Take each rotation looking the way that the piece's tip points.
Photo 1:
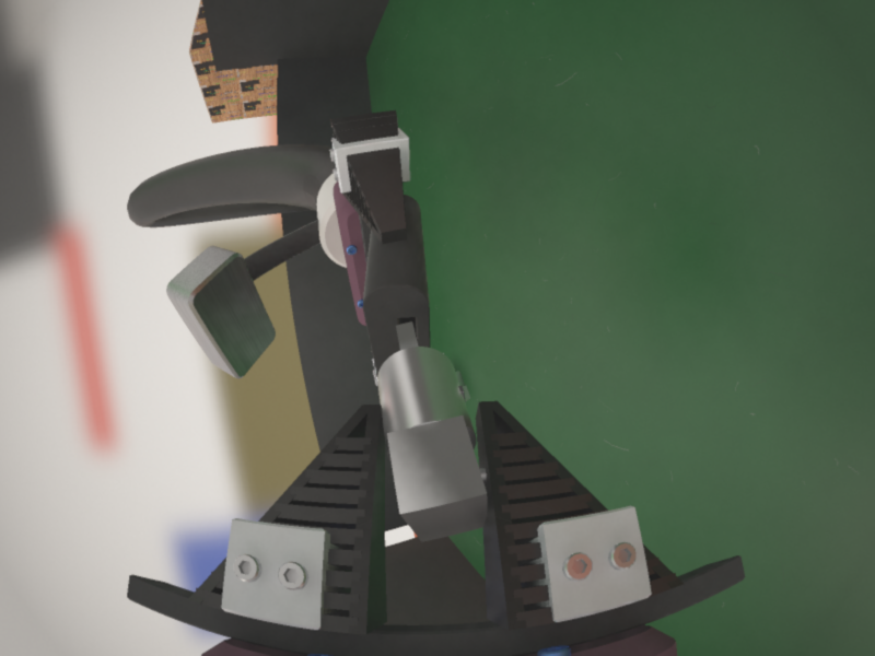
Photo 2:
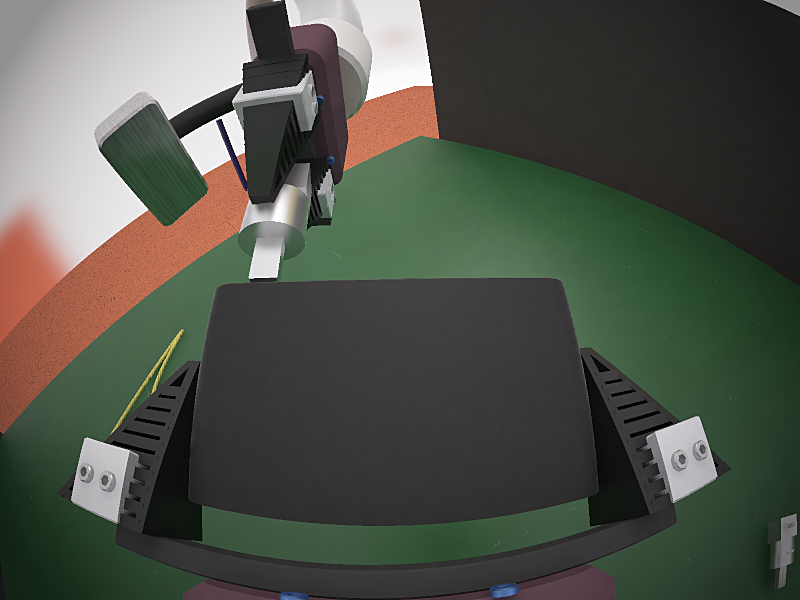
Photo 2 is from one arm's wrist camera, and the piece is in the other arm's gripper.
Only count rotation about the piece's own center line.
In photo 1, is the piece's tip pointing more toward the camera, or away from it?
away
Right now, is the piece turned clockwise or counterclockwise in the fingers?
counterclockwise
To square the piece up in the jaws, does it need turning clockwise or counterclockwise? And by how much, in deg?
clockwise, 7 degrees
